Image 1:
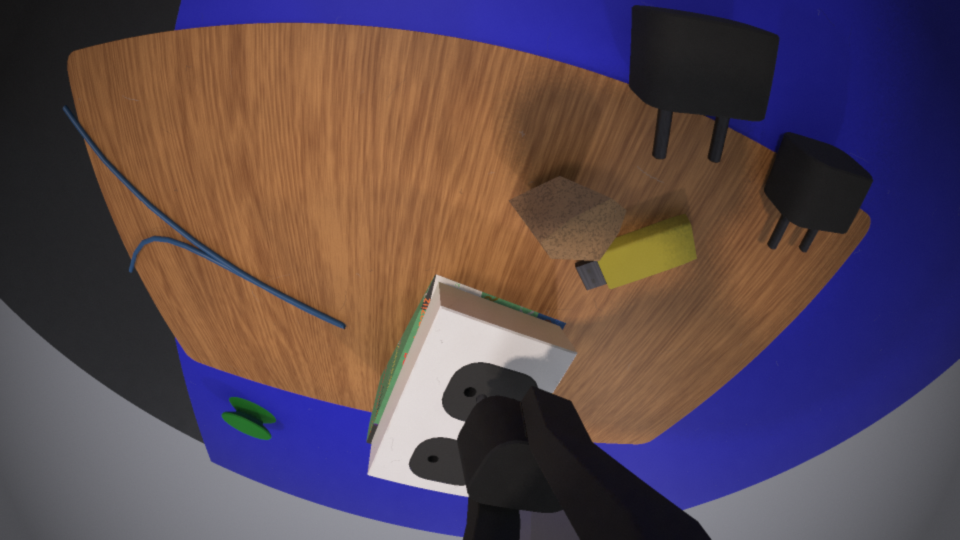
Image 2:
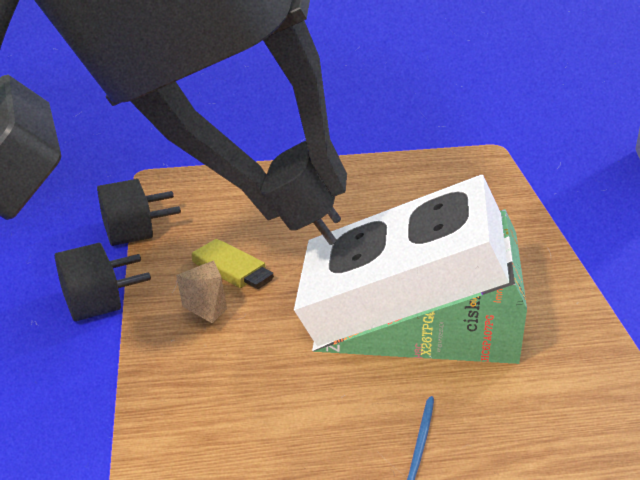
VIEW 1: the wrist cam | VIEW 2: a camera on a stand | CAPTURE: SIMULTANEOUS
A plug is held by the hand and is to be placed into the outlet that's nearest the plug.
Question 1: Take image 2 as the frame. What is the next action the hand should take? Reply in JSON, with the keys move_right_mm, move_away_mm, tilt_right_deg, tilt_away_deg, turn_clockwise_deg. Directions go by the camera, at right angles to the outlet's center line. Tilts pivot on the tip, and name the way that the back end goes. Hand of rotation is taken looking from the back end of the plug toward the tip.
{"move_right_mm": 5.8, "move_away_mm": -2.4, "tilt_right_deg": 6, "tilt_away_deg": -2, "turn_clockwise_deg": -2}

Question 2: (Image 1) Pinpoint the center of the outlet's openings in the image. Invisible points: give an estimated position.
(490, 397)

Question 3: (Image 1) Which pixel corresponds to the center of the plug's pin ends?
(503, 405)

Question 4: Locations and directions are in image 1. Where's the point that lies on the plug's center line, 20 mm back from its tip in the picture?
(516, 436)

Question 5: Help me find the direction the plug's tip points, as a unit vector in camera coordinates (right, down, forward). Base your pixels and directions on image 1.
[-0.16, -0.24, 0.96]

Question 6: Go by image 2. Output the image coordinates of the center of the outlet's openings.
(357, 246)

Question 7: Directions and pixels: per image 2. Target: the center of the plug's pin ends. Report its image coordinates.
(335, 231)

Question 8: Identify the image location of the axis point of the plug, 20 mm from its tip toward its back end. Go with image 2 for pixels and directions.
(313, 201)

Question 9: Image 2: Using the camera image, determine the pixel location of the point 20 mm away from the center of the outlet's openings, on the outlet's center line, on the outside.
(339, 215)

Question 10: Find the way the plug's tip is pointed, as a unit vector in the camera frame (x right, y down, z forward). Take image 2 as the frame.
[0.55, 0.73, 0.41]

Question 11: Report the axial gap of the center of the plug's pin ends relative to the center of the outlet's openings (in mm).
12

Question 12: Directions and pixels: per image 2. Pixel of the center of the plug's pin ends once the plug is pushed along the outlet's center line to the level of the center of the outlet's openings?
(346, 250)

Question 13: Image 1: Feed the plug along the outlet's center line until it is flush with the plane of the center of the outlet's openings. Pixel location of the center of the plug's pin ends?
(497, 386)

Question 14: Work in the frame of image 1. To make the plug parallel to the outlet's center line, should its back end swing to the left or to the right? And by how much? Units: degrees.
4 deg left

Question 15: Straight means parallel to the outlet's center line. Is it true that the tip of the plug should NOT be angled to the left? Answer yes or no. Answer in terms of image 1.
yes

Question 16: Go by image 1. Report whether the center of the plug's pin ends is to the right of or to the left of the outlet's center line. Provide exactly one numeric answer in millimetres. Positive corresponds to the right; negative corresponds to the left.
4

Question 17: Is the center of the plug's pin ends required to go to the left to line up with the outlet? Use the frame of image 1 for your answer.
Yes
